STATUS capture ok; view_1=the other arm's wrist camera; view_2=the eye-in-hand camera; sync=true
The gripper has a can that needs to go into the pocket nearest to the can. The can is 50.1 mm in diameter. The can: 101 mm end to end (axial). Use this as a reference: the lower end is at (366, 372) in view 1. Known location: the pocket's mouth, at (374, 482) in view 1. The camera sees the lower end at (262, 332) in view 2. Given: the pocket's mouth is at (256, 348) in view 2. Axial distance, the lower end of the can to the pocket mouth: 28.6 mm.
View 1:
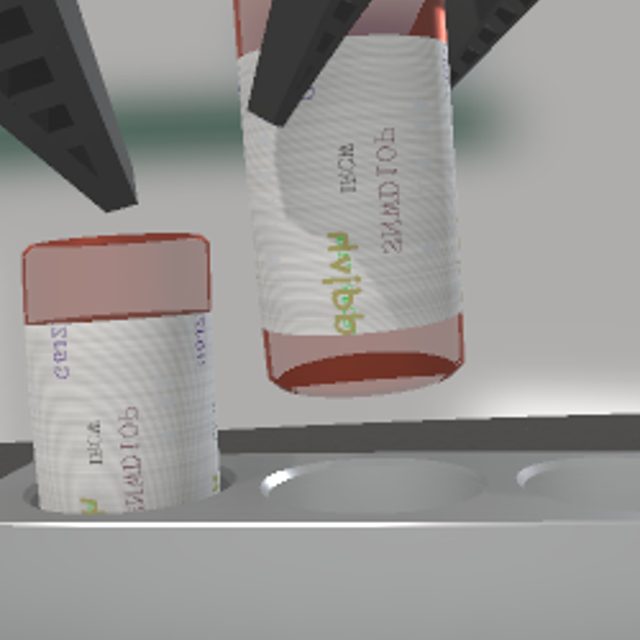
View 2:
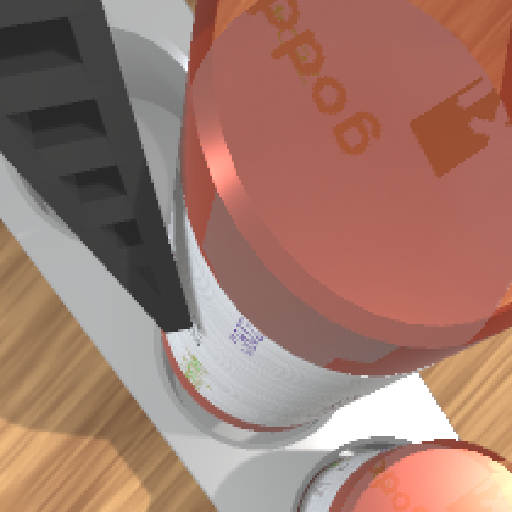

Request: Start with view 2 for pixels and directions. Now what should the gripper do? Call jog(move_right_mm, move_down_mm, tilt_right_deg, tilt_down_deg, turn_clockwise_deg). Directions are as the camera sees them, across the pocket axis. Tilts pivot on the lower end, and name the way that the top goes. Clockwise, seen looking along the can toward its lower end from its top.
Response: jog(-0.5, -1.6, -8, 2, 0)
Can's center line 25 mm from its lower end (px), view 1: (358, 275)
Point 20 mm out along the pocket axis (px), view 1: (373, 406)
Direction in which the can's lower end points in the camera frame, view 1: [0.06, 0.92, 0.38]
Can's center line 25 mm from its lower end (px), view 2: (282, 304)
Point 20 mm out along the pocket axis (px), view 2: (259, 333)
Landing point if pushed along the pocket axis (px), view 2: (258, 353)
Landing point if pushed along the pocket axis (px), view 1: (368, 481)
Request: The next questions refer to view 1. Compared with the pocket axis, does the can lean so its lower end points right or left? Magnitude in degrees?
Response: Right, 4 degrees
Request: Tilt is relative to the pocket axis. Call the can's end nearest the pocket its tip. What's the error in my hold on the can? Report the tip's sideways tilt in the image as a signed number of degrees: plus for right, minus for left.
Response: 4°
